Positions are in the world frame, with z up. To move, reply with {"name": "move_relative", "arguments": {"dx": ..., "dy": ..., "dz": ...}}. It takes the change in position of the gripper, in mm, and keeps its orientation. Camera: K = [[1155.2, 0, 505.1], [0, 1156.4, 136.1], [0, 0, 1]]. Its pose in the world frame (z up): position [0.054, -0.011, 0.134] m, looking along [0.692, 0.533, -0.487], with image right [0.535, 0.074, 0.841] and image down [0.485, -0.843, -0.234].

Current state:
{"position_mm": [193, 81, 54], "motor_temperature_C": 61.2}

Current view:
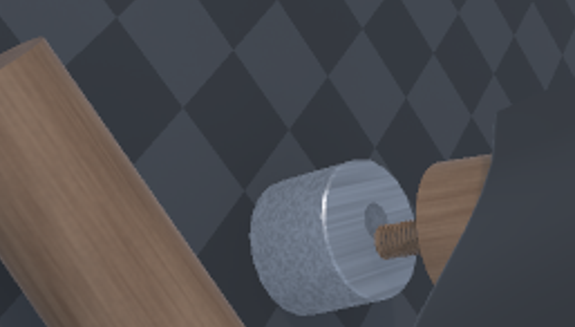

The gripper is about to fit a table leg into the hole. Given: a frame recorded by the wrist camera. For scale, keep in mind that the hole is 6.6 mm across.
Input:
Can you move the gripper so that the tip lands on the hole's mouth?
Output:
{"name": "move_relative", "arguments": {"dx": 0, "dy": 4, "dz": -2}}
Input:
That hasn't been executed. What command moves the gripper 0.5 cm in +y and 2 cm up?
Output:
{"name": "move_relative", "arguments": {"dx": 0, "dy": 5, "dz": 20}}
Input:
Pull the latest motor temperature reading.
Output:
61.2 C
